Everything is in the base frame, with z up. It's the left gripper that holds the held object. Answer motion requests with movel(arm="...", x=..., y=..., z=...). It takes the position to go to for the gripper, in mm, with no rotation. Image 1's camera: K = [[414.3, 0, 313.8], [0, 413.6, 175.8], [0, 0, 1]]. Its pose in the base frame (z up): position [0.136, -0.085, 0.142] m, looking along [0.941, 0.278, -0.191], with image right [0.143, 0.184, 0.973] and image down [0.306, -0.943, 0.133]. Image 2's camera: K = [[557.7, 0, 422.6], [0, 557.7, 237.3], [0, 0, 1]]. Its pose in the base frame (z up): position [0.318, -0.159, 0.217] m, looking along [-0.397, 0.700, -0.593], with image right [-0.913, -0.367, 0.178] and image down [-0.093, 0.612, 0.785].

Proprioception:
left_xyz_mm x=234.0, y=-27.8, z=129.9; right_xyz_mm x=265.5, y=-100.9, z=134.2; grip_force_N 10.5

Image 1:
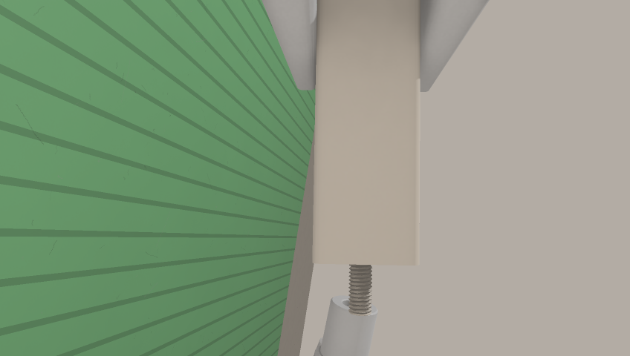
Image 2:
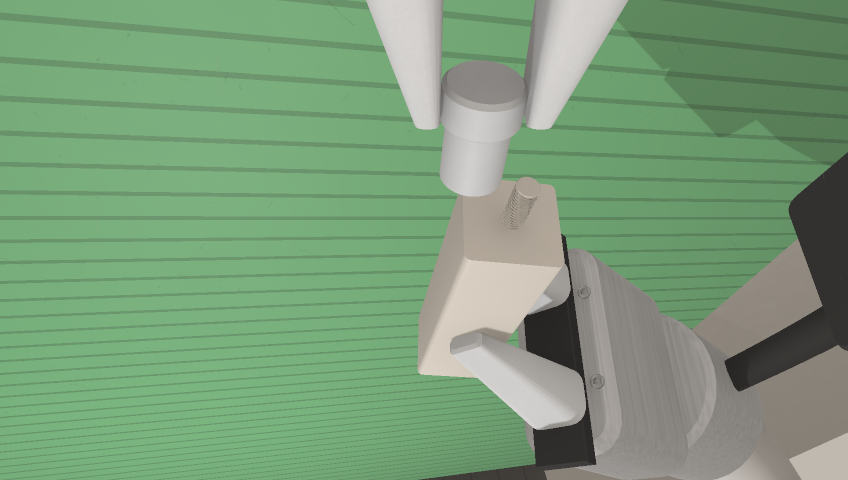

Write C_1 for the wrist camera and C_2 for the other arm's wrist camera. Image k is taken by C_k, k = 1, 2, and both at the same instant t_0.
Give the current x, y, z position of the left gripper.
x=234.0, y=-27.8, z=129.9
